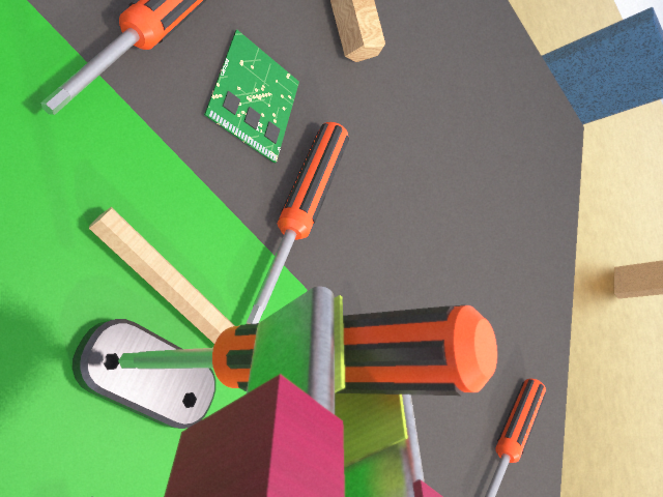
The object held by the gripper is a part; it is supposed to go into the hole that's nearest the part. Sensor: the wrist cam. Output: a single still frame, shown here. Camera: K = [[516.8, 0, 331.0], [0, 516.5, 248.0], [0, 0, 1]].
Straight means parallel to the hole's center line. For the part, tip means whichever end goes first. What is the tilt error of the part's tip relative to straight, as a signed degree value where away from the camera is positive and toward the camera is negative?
-8°
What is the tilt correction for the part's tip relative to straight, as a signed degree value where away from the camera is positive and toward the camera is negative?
+8°
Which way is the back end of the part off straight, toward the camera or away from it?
Away from the camera, by 8°.
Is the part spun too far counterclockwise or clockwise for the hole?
Clockwise
